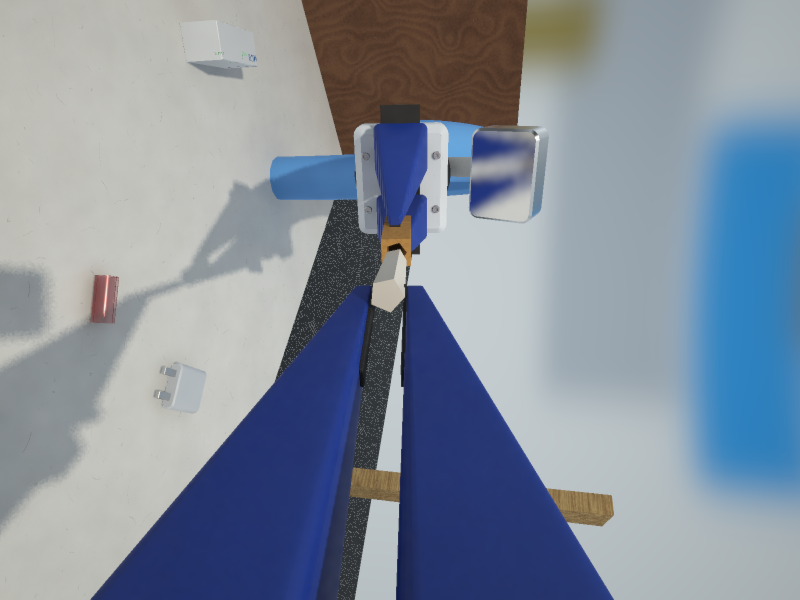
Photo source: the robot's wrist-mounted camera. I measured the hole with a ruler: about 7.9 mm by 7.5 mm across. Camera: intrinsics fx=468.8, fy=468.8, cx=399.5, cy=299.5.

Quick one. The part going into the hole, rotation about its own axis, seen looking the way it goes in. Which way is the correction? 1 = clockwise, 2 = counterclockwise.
2

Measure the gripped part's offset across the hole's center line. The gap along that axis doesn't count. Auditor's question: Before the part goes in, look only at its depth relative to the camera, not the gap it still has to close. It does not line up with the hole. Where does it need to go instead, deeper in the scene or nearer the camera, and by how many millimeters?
Deeper in the scene, 1.4 mm

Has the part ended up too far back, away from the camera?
No

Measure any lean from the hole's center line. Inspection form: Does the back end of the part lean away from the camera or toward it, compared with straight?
The back end leans 13° toward the camera.

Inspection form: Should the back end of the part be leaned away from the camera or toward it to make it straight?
The back end should be leaned 13° away from the camera.
